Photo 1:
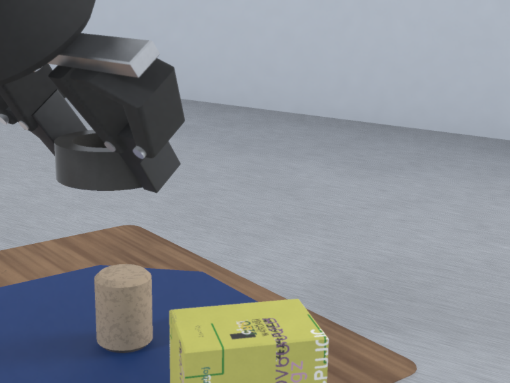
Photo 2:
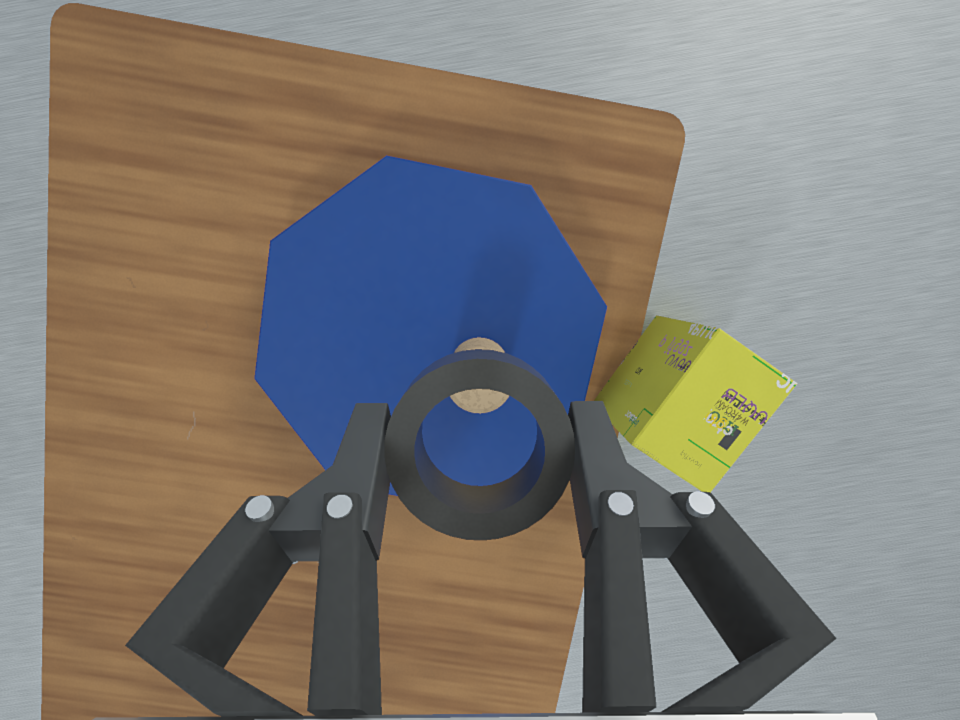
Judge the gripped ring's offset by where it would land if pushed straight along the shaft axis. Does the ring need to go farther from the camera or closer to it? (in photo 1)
Farther from the camera, by 2 mm.
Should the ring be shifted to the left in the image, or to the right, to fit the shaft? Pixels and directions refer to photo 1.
It should be shifted to the right.
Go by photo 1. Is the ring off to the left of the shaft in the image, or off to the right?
It's off to the left.
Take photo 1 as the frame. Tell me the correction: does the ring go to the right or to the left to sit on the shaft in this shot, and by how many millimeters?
To the right, 3 millimeters
